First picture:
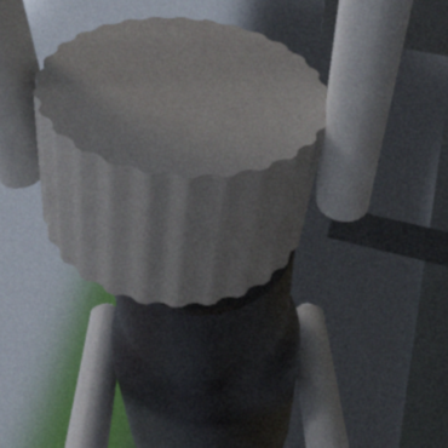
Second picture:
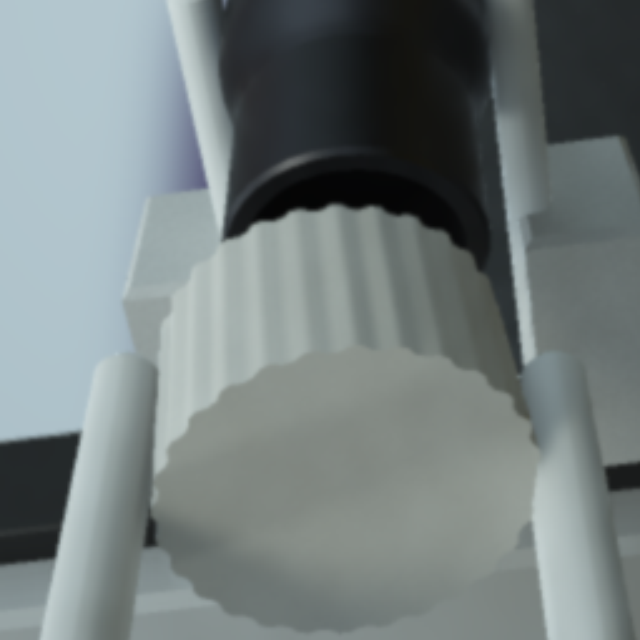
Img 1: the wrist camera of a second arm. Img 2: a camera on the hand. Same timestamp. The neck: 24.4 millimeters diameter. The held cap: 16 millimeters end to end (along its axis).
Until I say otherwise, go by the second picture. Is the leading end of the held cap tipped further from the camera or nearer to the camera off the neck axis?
further
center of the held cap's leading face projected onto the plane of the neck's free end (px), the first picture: [179, 243]
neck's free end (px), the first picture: [199, 226]
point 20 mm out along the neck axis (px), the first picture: [193, 107]
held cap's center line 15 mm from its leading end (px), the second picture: [348, 485]
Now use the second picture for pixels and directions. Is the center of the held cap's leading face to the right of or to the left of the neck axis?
left
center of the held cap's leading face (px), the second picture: [331, 345]
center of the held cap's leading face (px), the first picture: [175, 201]
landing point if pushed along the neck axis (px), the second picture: [333, 274]
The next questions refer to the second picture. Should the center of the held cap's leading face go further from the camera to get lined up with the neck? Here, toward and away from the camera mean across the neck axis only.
no
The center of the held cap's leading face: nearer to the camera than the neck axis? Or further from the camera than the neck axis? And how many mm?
further, 3.0 mm
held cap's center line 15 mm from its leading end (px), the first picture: [183, 92]
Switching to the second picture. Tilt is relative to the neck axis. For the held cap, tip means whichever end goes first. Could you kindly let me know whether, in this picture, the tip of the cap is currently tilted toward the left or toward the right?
The tip is tilted toward the left.
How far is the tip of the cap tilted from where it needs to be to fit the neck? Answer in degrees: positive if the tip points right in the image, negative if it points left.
-5.5°
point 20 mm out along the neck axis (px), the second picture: [357, 446]
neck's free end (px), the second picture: [356, 251]
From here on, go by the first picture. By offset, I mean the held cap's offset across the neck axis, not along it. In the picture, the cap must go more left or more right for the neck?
More right
